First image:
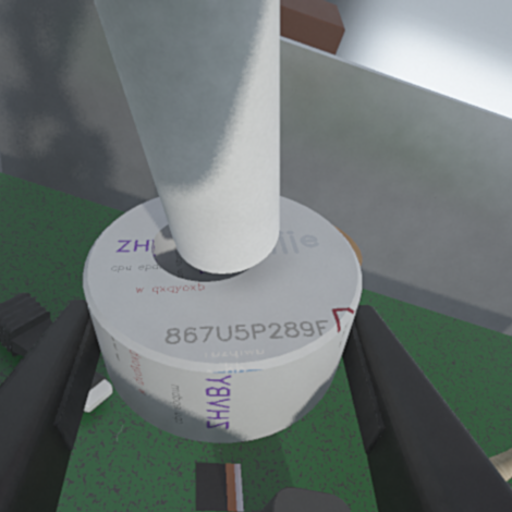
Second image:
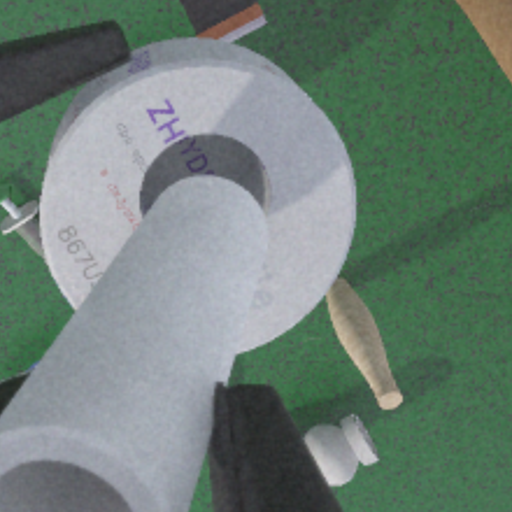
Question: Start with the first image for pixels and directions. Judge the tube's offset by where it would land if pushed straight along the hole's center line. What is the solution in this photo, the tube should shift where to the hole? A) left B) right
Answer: A
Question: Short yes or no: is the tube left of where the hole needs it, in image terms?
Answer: No
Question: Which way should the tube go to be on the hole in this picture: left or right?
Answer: left
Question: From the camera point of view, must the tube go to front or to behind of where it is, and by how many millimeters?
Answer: To behind, 2.4 mm
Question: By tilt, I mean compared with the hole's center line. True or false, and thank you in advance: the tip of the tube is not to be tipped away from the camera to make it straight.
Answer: True
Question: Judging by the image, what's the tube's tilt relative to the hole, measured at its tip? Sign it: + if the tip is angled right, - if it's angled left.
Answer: 7°
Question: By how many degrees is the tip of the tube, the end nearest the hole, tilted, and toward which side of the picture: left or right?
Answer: 7° to the right
